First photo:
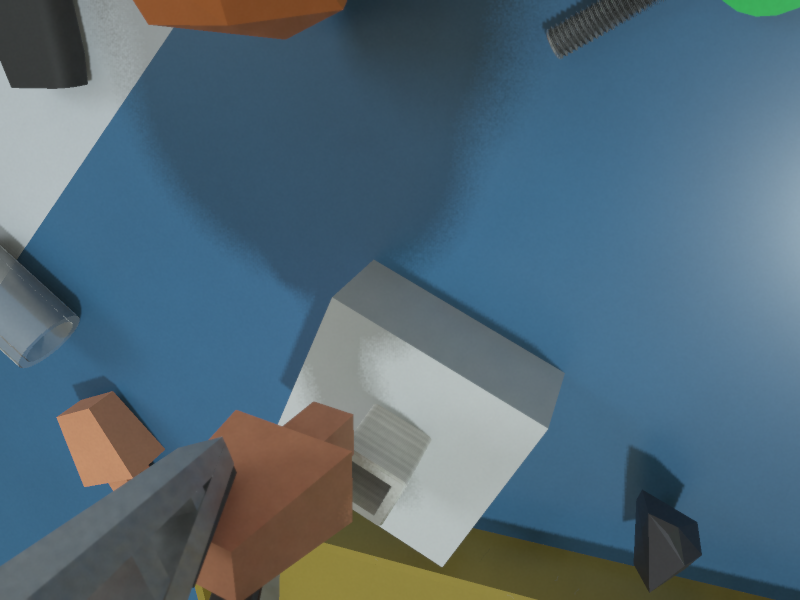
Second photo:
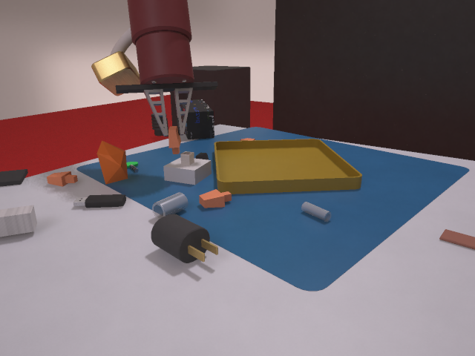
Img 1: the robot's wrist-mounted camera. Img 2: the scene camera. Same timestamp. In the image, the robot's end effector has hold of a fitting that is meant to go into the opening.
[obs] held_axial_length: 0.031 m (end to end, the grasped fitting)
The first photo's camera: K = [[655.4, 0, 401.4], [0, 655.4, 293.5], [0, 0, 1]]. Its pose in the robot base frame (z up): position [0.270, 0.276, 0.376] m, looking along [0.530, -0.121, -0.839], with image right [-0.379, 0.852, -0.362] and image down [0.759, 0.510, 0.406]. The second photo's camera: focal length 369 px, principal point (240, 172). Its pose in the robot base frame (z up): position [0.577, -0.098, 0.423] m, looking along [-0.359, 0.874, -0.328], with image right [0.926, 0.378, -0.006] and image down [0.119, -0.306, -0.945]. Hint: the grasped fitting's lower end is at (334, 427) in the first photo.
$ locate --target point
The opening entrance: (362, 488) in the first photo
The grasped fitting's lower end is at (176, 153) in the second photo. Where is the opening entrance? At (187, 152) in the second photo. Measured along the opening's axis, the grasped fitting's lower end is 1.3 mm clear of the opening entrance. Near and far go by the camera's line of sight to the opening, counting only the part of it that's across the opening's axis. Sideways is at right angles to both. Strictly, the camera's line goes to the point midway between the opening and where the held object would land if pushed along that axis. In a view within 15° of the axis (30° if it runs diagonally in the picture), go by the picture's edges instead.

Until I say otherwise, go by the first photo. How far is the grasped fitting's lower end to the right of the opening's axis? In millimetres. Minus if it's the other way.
-9
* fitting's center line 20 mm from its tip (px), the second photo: (174, 137)
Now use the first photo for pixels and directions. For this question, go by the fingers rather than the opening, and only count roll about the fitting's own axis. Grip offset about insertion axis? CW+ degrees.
+16°
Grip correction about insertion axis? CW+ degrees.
-16°
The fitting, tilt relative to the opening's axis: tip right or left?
right
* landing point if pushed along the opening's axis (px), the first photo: (338, 422)
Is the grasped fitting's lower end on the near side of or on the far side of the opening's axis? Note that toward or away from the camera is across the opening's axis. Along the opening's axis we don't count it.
near side
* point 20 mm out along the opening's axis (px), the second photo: (186, 136)
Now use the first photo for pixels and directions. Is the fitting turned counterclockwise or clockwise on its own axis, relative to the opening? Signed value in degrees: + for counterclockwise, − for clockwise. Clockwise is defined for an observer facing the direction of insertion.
24
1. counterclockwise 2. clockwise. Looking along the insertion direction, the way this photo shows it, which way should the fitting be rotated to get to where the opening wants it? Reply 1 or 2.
2
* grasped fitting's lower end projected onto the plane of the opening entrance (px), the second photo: (176, 154)
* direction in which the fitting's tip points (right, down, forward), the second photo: [0.06, 0.90, 0.44]
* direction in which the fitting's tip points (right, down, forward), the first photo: [0.47, -0.33, 0.82]
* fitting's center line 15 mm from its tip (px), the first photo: (275, 480)
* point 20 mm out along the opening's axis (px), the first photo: (303, 580)
